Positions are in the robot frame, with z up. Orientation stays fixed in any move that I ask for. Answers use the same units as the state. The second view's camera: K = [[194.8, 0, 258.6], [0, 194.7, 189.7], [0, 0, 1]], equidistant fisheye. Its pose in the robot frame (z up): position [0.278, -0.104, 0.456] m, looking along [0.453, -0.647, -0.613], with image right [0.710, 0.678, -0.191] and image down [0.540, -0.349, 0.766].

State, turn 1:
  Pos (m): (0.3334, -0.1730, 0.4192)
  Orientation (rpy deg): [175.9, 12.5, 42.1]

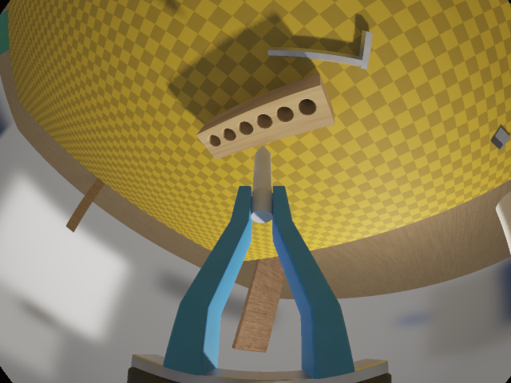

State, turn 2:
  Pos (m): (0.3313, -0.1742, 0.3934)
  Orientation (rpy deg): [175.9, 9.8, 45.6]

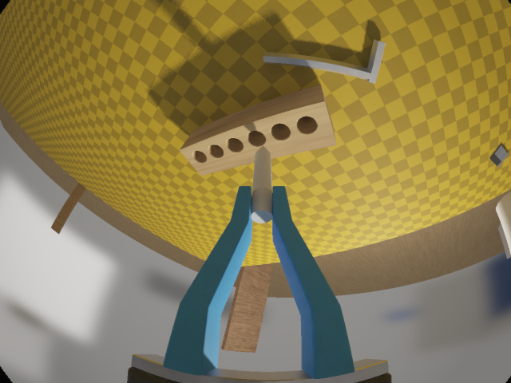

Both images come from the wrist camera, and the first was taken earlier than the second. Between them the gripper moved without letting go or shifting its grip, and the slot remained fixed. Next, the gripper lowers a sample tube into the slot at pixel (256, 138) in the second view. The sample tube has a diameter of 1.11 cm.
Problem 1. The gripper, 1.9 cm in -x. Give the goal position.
(0.3123, -0.1742, 0.3934)
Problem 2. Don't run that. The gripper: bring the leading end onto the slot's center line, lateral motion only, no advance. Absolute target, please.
(0.3243, -0.1755, 0.3934)
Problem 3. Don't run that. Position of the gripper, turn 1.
(0.3334, -0.1730, 0.4192)
